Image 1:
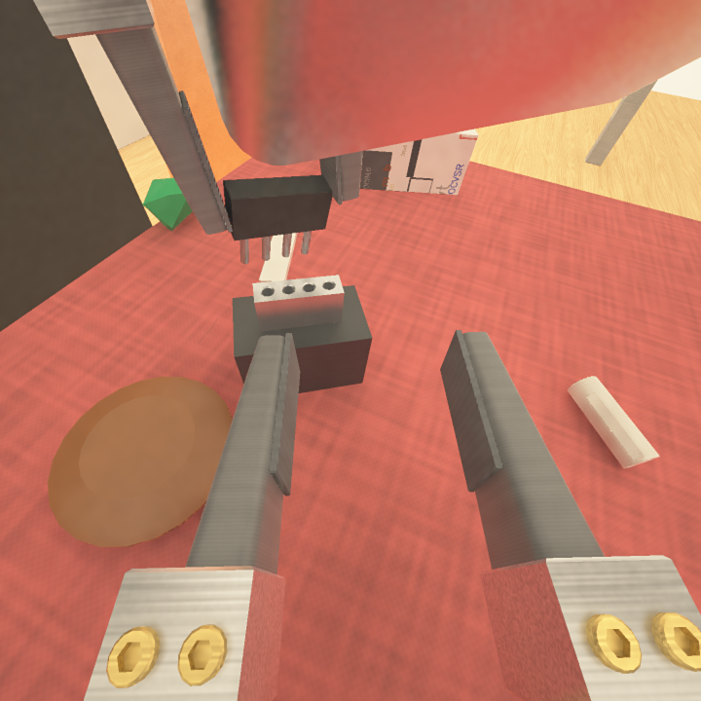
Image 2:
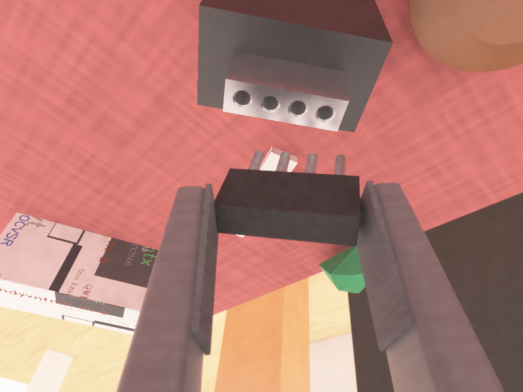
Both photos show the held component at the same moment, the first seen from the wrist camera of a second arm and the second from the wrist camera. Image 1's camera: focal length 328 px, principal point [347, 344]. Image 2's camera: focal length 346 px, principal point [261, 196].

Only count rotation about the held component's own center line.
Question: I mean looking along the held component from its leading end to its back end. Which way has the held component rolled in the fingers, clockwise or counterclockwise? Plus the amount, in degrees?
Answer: 3.2 deg clockwise
